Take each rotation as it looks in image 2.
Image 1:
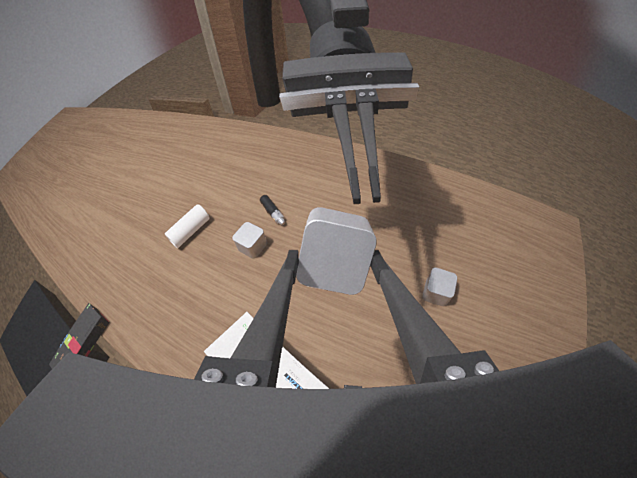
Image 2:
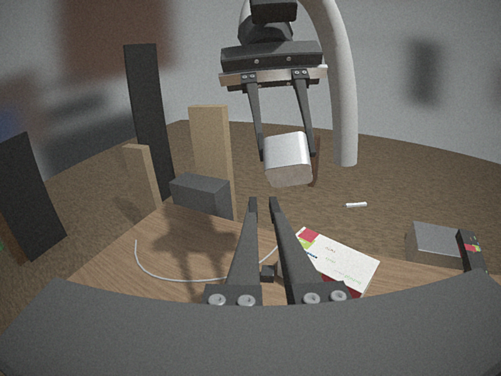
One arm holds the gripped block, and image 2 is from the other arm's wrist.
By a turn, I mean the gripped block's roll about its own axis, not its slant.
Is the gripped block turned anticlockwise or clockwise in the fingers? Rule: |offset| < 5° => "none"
Anticlockwise
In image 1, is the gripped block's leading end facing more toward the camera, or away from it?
Away
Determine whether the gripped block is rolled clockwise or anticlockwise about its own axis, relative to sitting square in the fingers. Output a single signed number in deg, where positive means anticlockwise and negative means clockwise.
12
